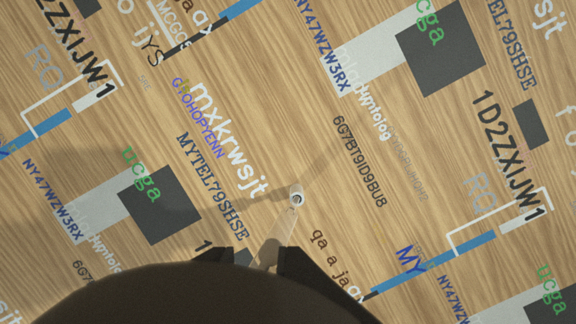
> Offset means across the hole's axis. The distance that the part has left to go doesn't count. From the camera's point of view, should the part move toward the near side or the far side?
Toward the far side.
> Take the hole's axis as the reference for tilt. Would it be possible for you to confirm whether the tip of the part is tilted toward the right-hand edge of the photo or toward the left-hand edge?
It is tilted toward the right-hand edge.
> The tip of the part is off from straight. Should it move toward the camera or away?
away
